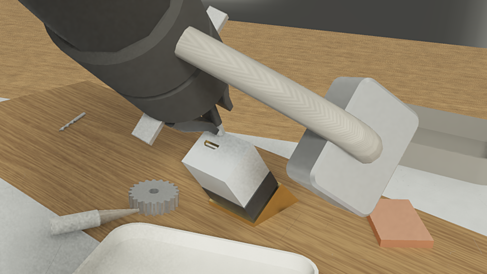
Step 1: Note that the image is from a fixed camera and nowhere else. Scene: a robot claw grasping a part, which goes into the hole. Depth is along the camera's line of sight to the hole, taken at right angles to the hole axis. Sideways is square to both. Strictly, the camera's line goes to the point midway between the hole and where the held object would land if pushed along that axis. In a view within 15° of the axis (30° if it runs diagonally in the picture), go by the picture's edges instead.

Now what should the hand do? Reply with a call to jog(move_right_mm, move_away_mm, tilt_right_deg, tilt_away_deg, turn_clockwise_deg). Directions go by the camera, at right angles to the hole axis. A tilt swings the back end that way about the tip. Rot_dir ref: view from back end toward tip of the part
jog(-9.1, -2.0, -11, -17, -2)

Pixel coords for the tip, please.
[217, 133]

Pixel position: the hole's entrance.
[210, 145]

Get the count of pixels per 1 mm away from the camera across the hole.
1.0

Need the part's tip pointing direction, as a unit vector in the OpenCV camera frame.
[0.30, 0.82, 0.49]

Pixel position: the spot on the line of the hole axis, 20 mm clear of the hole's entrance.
[199, 129]

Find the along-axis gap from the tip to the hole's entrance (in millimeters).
4.2 mm

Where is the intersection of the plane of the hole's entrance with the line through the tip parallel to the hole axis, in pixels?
[219, 136]
